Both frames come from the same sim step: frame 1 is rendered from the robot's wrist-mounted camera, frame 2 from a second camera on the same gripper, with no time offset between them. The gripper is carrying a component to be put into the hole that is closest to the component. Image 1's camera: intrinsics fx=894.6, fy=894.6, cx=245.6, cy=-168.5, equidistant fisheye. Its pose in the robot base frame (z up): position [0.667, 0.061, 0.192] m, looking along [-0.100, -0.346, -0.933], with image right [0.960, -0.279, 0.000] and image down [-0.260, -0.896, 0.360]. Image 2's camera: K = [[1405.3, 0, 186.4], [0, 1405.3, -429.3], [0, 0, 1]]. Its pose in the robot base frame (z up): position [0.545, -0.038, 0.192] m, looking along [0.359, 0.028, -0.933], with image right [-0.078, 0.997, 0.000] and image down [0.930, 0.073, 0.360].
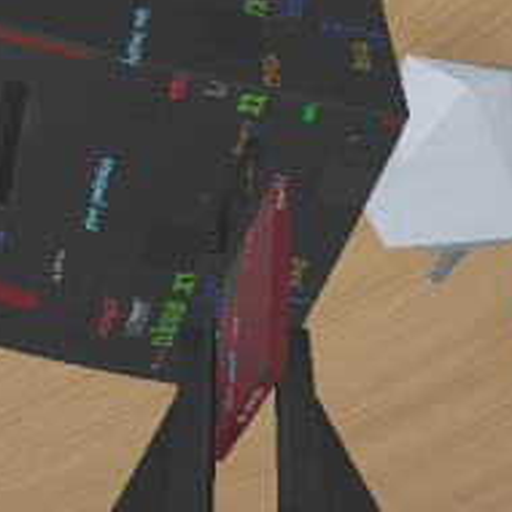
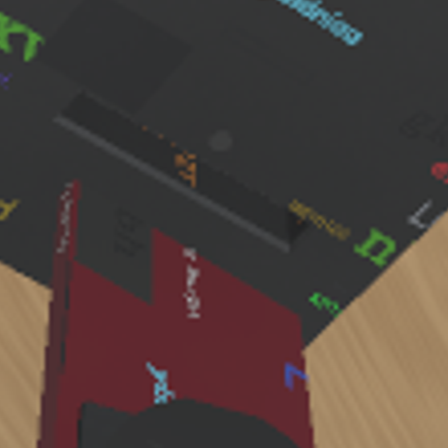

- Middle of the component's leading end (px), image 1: (256, 230)
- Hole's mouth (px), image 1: (237, 202)
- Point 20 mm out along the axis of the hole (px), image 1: (236, 305)
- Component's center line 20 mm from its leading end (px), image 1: (248, 341)
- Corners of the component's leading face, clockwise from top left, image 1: (275, 172), (290, 176), (238, 282), (224, 279)
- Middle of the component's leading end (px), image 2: (181, 255)
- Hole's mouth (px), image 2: (187, 173)
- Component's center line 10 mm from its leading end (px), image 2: (183, 355)
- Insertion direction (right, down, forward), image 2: [0.00, -0.36, 0.93]
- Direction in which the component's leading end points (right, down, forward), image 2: [-0.02, -0.31, 0.95]
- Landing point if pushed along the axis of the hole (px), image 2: (181, 196)
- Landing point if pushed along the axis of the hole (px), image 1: (255, 200)

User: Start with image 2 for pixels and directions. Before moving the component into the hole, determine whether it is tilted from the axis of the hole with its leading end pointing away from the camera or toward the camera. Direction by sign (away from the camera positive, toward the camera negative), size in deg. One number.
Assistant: 2.8

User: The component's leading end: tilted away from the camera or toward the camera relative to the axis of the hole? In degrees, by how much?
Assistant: Away, 2.8°

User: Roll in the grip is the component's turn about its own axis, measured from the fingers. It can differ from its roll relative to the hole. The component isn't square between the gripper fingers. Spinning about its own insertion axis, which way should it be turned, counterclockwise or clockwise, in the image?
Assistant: counterclockwise

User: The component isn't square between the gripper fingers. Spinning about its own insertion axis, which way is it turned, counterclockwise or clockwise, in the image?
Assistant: clockwise

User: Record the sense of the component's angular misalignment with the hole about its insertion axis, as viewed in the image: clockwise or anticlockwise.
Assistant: clockwise

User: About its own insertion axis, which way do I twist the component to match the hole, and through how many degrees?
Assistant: Counterclockwise, through 1.9 degrees.

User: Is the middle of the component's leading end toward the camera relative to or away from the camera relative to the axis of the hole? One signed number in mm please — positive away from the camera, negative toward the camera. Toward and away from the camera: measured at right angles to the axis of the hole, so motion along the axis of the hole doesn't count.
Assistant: 2.6

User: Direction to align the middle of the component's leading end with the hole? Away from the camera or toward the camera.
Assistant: Toward

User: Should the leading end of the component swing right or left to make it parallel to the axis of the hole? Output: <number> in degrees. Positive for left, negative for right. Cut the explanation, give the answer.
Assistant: -1.2
